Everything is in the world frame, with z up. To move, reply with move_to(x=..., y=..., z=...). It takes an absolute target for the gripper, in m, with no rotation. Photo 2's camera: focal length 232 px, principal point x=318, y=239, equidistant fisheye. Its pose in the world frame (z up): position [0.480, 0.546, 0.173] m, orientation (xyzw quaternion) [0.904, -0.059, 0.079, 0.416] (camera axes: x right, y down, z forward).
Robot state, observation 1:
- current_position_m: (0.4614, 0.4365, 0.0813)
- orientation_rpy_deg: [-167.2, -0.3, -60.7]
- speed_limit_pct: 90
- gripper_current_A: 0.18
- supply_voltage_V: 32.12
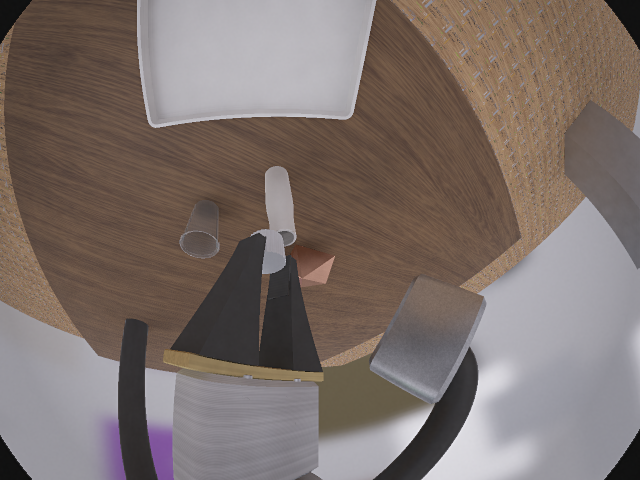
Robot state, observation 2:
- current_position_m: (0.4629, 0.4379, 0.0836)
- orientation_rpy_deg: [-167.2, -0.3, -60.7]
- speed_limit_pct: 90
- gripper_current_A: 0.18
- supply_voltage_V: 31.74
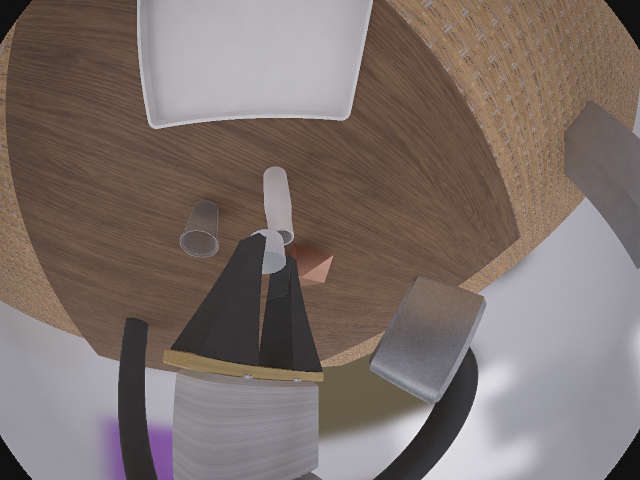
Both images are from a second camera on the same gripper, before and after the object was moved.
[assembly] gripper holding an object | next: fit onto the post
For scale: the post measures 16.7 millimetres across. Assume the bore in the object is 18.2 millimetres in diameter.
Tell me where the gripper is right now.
(0.4629, 0.4379, 0.0836)
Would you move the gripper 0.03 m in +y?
move_to(x=0.4629, y=0.4679, z=0.0836)
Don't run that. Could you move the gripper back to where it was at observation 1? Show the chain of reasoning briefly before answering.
Now at (0.4629, 0.4379, 0.0836)
Move by (-0.0015, -0.0014, -0.0023)
x: 0.4629 - 0.0015 = 0.4614
y: 0.4379 - 0.0014 = 0.4365
z: 0.0836 - 0.0023 = 0.0813
Answer: move_to(x=0.4614, y=0.4365, z=0.0813)
